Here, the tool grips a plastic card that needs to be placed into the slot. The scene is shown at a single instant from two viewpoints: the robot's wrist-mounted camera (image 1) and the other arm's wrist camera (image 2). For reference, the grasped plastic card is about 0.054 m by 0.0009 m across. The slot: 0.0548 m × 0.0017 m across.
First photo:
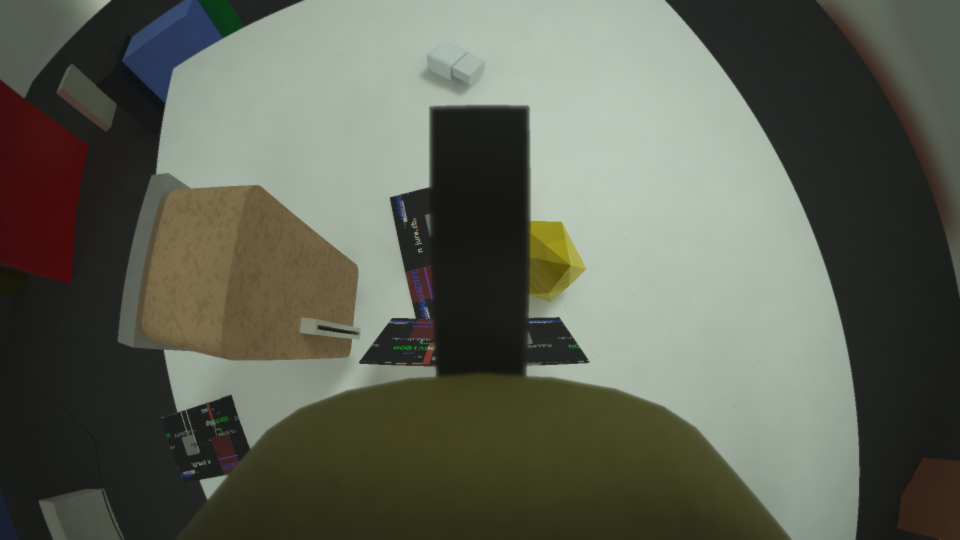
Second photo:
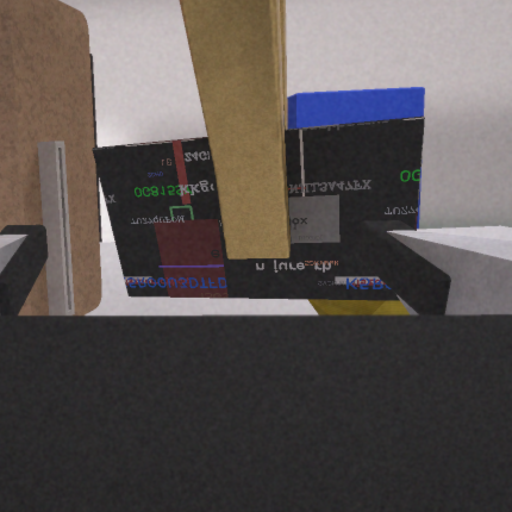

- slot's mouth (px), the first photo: (341, 331)
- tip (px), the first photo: (377, 337)
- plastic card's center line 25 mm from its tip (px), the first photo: (433, 338)
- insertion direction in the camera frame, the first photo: [-1.00, -0.06, -0.02]
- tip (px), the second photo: (111, 227)
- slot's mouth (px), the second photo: (65, 230)
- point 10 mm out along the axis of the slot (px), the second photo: (91, 231)
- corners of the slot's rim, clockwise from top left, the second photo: (58, 149), (61, 149), (71, 307), (68, 308)
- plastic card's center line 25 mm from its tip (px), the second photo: (188, 225)
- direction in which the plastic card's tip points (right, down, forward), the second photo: [-0.93, 0.02, 0.36]
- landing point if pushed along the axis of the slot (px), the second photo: (63, 227)
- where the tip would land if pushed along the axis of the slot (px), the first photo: (340, 333)

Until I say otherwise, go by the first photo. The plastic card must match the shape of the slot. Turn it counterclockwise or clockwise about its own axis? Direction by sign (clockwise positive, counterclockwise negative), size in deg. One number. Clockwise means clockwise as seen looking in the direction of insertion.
+23

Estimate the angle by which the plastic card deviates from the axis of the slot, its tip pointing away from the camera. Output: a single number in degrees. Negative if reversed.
+2

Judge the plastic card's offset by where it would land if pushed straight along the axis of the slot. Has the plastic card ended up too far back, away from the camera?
No

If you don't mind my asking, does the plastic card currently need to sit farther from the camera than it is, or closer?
farther

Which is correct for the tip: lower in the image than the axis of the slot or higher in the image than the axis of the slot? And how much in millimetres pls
1.2 mm lower

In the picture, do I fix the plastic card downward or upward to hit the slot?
Fix it upward in the picture.

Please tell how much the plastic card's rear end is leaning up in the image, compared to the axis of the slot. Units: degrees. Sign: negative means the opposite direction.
+4

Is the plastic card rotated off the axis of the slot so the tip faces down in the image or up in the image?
down
